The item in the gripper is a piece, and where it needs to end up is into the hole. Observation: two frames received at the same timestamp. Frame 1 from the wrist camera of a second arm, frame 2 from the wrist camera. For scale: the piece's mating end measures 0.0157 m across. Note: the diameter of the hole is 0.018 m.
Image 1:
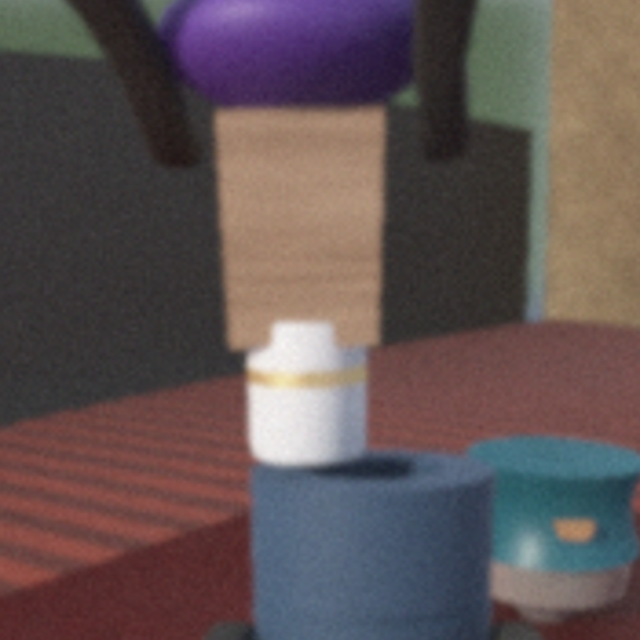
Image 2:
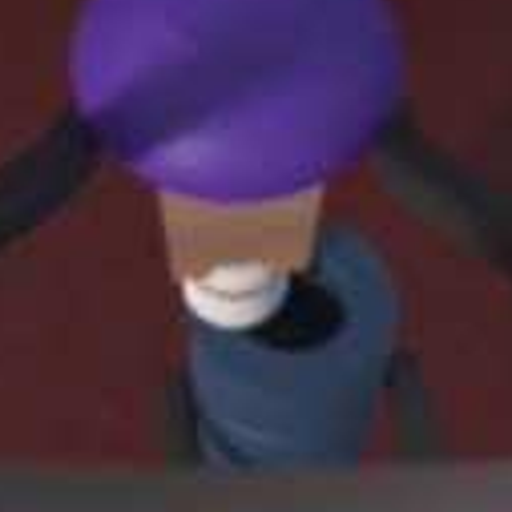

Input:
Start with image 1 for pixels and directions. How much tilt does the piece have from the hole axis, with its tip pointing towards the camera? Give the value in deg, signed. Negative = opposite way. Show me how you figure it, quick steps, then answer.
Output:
If it were straight, the piece would be seen about 81° from end-on
It's seen about 77° from end-on
Its rear end leans 81 - 77 = 4° towards the camera, so its tip points away from the camera
Answer: -4
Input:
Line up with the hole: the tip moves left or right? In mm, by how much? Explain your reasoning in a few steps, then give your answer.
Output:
Tip at (309, 451), hole at (373, 467)
Gap along the axis ≈ 1.7 mm
Pushed straight in, it lands at (309, 463)
Its miss has a component of 63.6 px left
Scale that way ≈ 7.37 px/mm
Offset = 63.6 / 7.37 = 8.6 mm
Answer: Right, 8.6 mm
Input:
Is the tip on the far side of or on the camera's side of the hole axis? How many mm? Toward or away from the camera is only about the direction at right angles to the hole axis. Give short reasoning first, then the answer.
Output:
Image 1: tip at (309, 451), hole at (373, 467)
Image 2: tip at (234, 283), hole at (292, 300)
Let g be the gap along the axis, d the offset away from image 1's camera, and s the offset to the right in image 1
s ≈ -8.6 mm
In image 1 it looks 2.2 mm out along the axis: 0.99 g + 0.17 d + 0.01 s = 2.2
In image 2 it looks 2.0 mm out along the axis: 0.52 g + 0.83 d + 0.21 s = 2.0
Solving: g = 1.7 mm, d = 3.5 mm
Answer: Far side, 3.5 mm
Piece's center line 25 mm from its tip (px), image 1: (305, 269)
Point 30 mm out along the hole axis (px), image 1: (373, 244)
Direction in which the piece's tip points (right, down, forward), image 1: [0.01, 0.93, 0.36]
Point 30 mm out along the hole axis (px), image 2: (301, 185)
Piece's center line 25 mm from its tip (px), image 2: (235, 199)
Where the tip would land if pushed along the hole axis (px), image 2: (234, 289)
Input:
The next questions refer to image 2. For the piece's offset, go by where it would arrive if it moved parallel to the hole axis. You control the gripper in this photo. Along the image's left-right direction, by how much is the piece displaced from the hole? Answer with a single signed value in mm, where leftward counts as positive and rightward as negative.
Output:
+9.1 mm
